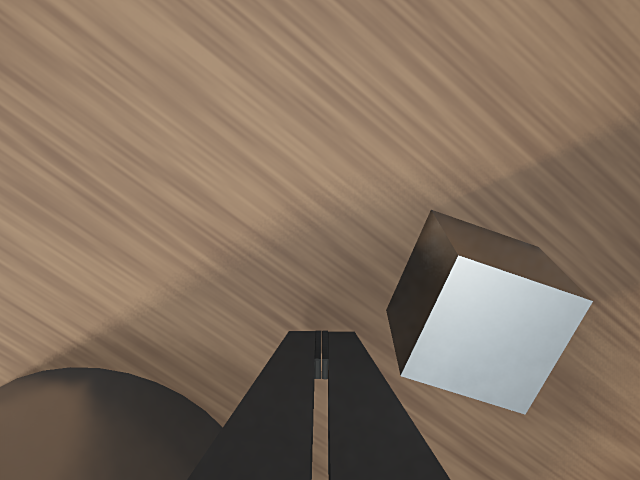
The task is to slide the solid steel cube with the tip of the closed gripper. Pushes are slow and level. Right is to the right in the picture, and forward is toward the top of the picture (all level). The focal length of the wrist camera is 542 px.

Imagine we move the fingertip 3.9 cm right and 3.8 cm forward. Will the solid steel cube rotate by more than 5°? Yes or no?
Yes
